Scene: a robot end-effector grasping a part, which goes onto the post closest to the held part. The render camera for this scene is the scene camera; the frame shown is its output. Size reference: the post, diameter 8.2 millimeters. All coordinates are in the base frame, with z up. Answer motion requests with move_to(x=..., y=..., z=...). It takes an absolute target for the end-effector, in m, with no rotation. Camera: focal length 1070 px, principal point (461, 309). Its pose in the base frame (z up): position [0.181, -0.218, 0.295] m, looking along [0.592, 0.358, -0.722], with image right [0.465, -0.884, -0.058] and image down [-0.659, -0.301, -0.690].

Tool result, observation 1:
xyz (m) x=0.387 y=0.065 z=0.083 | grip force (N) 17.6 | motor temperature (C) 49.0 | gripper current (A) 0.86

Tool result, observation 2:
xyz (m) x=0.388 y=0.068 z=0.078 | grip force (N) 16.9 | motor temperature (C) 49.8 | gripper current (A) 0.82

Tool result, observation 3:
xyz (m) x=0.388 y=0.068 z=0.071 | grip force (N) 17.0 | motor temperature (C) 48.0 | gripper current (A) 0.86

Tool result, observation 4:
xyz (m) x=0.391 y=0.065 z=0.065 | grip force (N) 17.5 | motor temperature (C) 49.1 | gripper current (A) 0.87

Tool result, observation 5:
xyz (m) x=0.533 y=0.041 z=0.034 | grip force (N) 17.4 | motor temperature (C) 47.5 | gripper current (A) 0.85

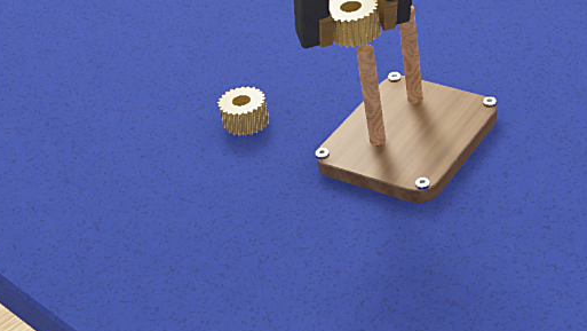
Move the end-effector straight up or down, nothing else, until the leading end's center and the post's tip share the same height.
move_to(x=0.533, y=0.041, z=0.027)

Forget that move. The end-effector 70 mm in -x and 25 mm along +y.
move_to(x=0.463, y=0.066, z=0.034)

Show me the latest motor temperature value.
47.5 C
